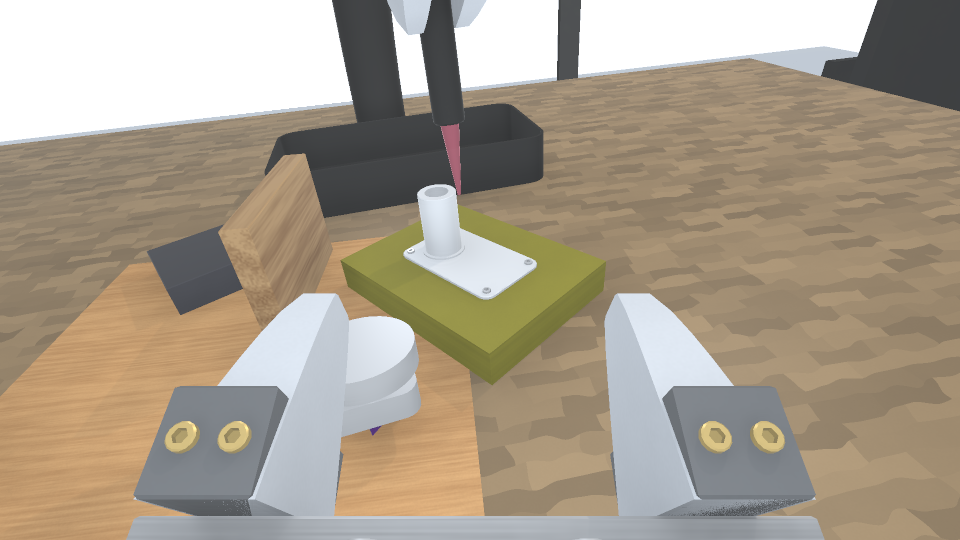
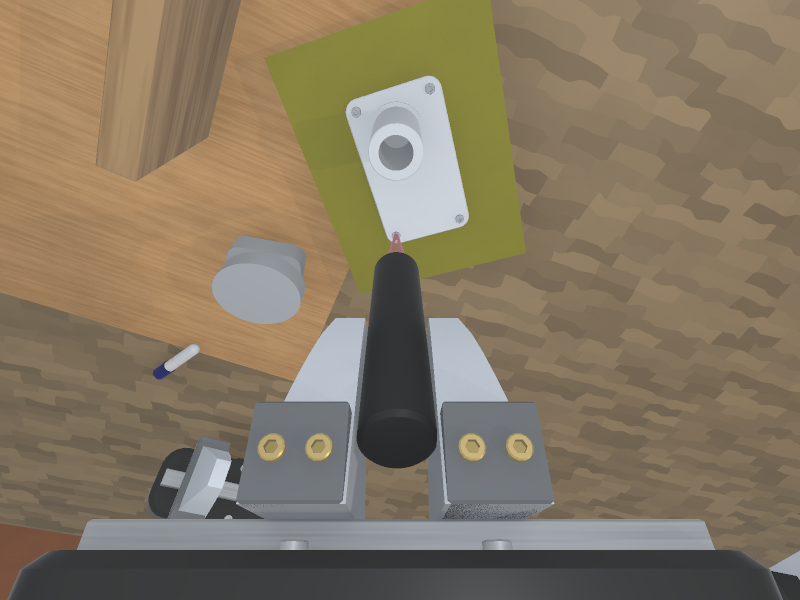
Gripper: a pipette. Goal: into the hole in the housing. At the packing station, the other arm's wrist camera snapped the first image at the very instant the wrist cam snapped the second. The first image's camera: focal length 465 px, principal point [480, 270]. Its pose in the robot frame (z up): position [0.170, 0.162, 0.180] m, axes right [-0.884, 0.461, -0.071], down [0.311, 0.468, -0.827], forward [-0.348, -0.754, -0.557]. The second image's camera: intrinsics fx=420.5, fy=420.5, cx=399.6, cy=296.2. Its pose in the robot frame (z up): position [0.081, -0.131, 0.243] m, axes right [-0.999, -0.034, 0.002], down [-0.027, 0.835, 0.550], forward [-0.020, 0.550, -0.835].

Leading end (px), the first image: [459, 194]
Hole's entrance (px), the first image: [436, 191]
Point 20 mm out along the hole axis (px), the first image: [432, 160]
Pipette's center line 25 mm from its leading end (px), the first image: [453, 148]
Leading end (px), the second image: [396, 235]
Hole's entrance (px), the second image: [396, 153]
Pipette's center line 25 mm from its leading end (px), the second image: [396, 257]
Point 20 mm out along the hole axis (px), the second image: [395, 167]
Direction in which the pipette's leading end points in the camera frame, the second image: [-0.01, -0.47, 0.88]
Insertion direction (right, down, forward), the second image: [0.00, -0.55, 0.84]
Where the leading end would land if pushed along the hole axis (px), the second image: [396, 225]
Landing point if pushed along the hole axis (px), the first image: [461, 211]
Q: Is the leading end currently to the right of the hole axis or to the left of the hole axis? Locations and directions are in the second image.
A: Right
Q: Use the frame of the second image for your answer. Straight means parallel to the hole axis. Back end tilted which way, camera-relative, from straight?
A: Toward the camera.
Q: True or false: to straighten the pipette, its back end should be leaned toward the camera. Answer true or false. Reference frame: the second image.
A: false
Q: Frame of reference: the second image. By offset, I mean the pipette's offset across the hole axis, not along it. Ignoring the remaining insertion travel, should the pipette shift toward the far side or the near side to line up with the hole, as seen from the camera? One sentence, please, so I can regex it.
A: It should shift toward the near side.
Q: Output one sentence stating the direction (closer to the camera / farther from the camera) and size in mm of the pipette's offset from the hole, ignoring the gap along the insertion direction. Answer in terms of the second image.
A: The pipette is 32.5 mm farther from the camera.
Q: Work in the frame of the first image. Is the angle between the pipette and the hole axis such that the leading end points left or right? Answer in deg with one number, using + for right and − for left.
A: +2
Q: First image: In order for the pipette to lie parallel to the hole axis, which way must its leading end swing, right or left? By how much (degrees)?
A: 2° left
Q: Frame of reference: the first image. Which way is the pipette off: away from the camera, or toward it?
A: toward
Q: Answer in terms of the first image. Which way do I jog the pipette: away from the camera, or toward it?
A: away
